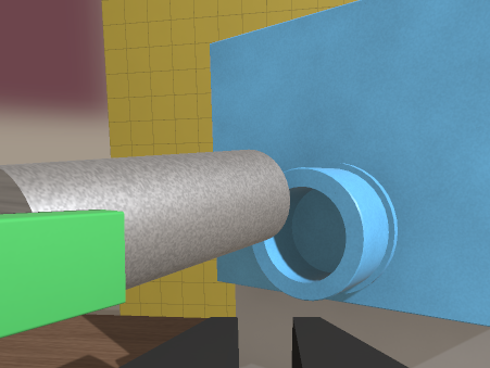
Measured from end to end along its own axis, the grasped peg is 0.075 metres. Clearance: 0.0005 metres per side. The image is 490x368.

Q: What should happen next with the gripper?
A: Swing the grasped peg's tail end 5° toward the top of the picture, pivoting on its tip. Move the grasped peg 14.6 mm toward the bottom of the picture and 13.1 mm to the near side. Then push it straight in.
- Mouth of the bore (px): [301, 235]
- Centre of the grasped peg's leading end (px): [251, 196]
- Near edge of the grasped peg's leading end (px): [289, 190]
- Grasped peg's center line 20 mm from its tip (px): [208, 205]
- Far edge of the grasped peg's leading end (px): [218, 202]
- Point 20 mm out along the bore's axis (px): [264, 242]
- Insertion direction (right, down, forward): [0.59, -0.10, 0.80]
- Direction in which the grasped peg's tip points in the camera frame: [0.59, -0.19, 0.79]
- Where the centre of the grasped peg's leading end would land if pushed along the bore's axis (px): [264, 195]
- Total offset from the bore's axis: 19.6 mm
